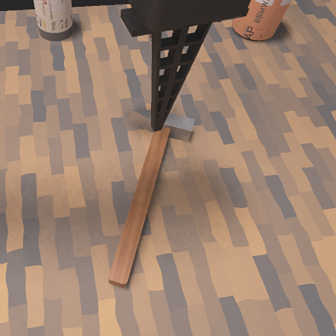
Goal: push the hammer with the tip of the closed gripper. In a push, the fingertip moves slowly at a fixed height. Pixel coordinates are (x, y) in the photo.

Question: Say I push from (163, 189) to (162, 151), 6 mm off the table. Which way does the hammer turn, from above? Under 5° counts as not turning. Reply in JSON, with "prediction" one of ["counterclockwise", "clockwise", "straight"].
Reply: {"prediction": "clockwise"}
